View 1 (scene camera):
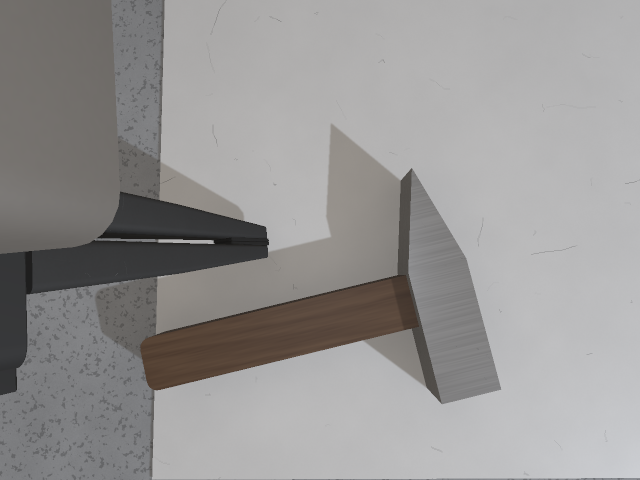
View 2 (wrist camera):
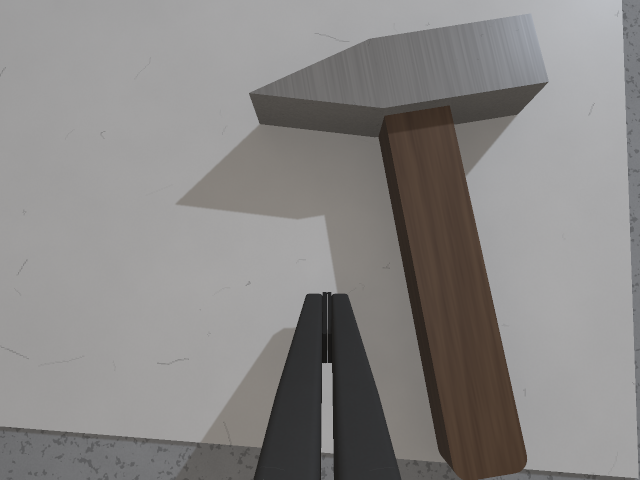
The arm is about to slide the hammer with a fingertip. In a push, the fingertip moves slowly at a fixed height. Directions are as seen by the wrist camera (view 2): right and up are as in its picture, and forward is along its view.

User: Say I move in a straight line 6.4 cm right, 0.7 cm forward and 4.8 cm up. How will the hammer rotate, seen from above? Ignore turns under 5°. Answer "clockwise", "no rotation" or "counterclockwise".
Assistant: counterclockwise

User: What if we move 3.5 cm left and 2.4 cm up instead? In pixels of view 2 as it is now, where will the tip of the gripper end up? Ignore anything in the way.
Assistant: (244, 248)
